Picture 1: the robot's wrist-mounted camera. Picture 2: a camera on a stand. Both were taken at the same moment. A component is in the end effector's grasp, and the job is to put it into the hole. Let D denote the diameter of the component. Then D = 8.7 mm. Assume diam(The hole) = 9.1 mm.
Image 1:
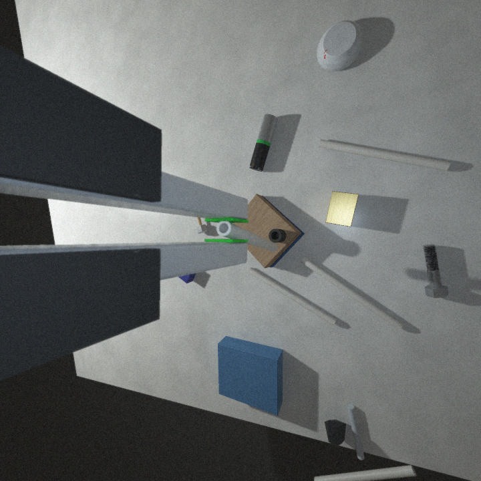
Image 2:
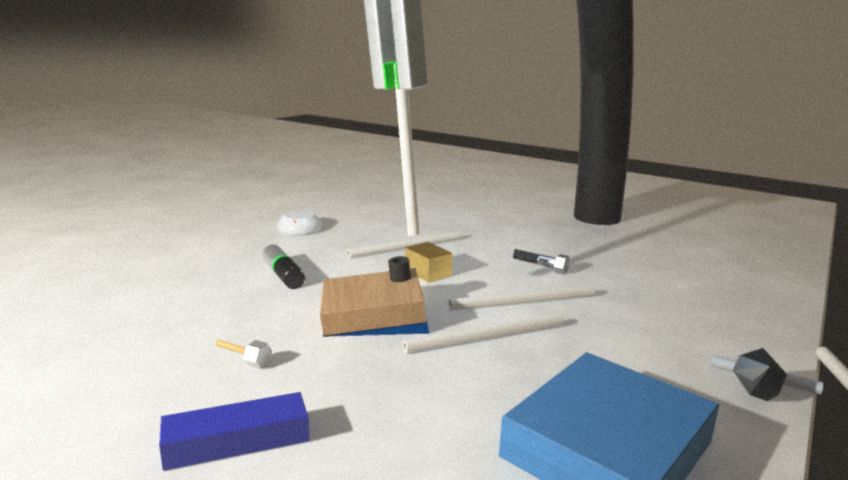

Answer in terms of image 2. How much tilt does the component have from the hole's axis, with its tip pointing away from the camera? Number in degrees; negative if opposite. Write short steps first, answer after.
If it were straight, the component would be seen about 70° from end-on
It's seen about 82° from end-on
Its rear end leans 82 - 70 = 12° further from the camera, so its tip points nearer to the camera
=> -12
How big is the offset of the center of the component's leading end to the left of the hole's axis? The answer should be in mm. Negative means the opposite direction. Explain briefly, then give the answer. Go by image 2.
Tip at (413, 234), hole at (398, 259)
Gap along the axis ≈ 20.6 mm
Pushed straight in, it lands at (416, 260)
Its miss has a component of 17.8 px to the right
Scale that way ≈ 1.32 px/mm
Offset = 17.8 / 1.32 = 13.5 mm
=> -13.5
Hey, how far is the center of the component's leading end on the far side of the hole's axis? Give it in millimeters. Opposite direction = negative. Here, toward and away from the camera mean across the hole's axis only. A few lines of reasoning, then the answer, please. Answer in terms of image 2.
Image 2: tip at (413, 234), hole at (398, 259)
Image 1: tip at (273, 247), hole at (275, 235)
Let g be the gap along the axis, d the offset away from image 2's camera, and s the offset to the right in image 2
s ≈ 13.5 mm
In image 2 it looks 17.3 mm out along the axis: 0.93 g + 0.37 d - 0.01 s = 17.3
In image 1 it looks 1.3 mm out along the axis: 0.36 g - 0.65 d - 0.67 s = 1.3
Solving: g = 20.6 mm, d = -4.5 mm
=> -4.5
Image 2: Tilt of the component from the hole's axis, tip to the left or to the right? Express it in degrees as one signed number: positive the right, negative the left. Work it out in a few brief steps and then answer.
Tip at (413, 234)
50 mm back along its center line: (408, 167)
If it were straight, that would be at (407, 169)
The difference has a component of 1.4 px to the right
At about 1.39 px/mm, that's 1.4 / 1.39 = 1.0 mm
Its rear end leans asin(1.0 / 50) = 1° that way, so its tip points to the left
=> -1
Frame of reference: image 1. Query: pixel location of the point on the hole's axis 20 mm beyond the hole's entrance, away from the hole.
(268, 235)
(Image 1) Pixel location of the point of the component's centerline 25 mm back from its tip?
(267, 245)
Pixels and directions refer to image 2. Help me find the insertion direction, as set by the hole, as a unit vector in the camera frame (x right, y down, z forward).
[0.09, 0.93, 0.35]
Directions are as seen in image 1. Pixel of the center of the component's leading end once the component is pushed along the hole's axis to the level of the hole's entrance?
(280, 246)
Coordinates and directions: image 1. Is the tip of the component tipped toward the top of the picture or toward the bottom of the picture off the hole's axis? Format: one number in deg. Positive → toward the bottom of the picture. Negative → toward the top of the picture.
+7
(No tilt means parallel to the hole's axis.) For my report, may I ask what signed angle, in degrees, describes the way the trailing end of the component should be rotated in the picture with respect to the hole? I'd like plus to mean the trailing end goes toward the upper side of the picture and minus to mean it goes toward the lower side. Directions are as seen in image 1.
-7°
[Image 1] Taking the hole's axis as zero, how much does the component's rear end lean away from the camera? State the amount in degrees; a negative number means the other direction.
-9
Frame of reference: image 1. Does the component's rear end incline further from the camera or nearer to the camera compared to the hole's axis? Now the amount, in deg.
9 degrees nearer
